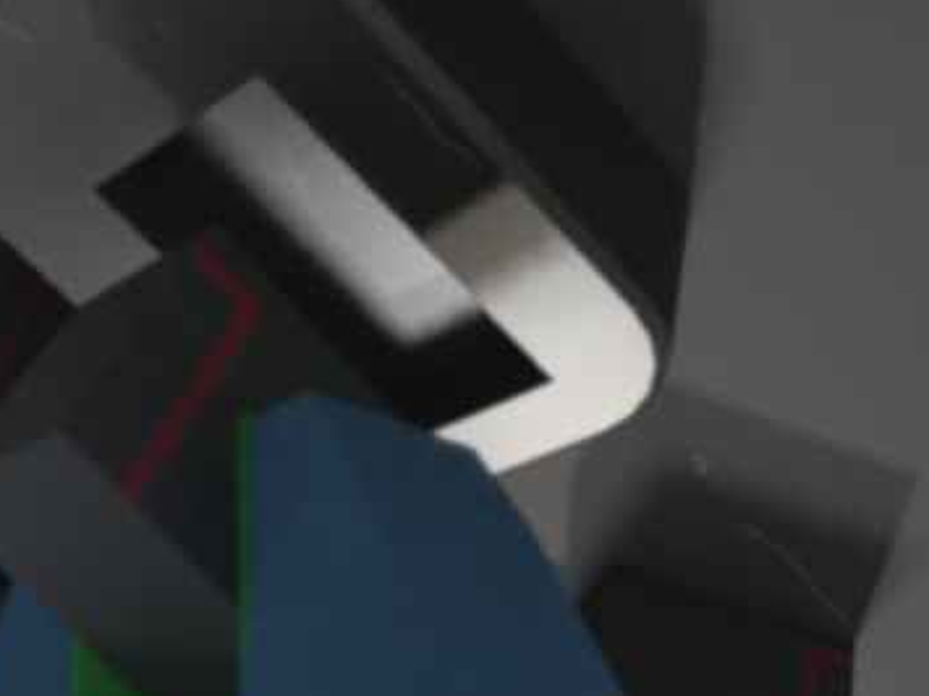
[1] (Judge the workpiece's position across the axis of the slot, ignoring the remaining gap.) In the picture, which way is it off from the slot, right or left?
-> right

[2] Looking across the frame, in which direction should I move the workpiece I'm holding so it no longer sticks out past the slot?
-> To the left.

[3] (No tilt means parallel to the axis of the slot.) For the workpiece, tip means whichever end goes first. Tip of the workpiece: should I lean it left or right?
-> Left.

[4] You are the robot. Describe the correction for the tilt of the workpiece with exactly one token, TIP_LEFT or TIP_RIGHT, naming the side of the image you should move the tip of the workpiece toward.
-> TIP_LEFT

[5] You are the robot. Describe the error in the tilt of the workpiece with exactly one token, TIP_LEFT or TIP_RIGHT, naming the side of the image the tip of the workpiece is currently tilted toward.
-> TIP_RIGHT

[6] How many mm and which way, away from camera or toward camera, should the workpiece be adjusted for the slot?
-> 1 mm toward the camera.

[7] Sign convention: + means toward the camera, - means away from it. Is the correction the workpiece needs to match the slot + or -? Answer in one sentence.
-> The correction is +.
